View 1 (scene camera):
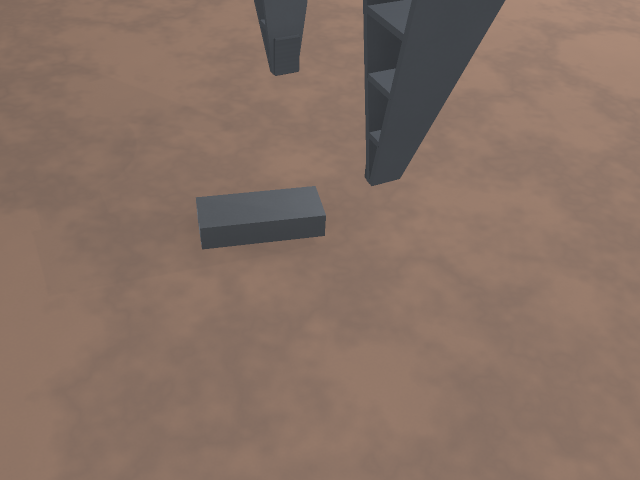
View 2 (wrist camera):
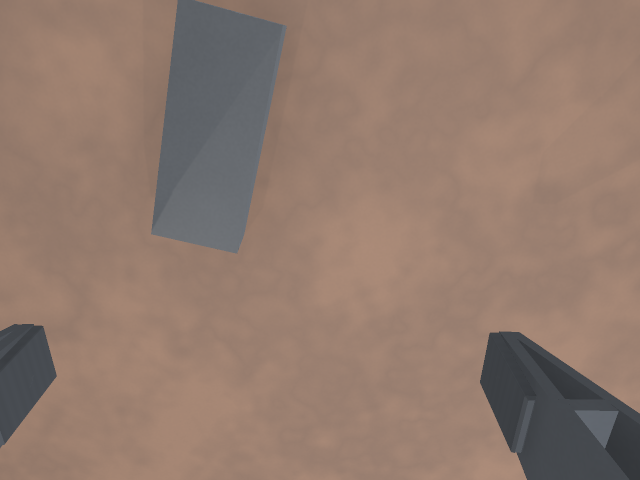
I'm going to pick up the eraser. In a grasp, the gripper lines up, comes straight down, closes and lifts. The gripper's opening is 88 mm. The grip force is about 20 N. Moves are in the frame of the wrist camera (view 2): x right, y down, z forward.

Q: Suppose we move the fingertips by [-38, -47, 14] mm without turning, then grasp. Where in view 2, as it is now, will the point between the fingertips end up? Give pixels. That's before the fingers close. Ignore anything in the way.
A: [111, 137]

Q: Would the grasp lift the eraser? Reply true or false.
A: true

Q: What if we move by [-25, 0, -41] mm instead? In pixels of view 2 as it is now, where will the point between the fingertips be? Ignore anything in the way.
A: [13, 439]

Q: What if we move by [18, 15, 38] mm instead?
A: [344, 375]

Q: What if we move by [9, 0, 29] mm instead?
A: [313, 327]
